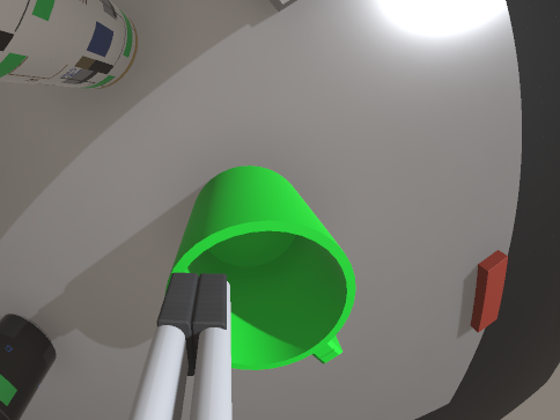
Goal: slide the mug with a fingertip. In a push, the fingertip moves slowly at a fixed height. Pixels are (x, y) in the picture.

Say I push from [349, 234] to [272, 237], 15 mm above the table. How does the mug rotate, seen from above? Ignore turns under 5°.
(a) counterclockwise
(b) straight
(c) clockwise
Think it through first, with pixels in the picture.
In the picture, it goes mostly left.
The center of mass is at [260, 256]. Projected to the push's height, it's at [256, 237].
The push's line passes through the center of mass.
Pushing left, through the center of mass, slides it with almost no turn.
Answer: b
